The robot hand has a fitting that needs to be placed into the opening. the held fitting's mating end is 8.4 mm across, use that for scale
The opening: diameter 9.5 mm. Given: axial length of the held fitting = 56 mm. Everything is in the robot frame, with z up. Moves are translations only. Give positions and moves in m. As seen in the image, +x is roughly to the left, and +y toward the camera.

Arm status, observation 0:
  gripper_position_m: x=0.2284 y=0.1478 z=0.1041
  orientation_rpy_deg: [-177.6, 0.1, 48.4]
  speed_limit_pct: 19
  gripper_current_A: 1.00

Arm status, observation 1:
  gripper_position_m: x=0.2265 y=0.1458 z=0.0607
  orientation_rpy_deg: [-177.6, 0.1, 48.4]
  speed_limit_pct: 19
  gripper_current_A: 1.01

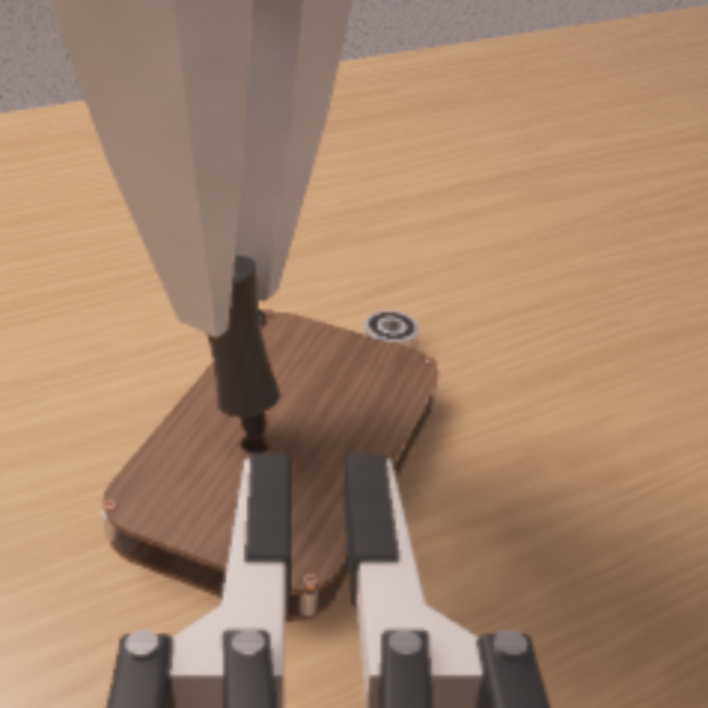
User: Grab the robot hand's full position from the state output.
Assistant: x=0.2265 y=0.1458 z=0.0607
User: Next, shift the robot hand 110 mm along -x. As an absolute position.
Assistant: x=0.1165 y=0.1458 z=0.0607
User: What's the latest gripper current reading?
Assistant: 1.01 A
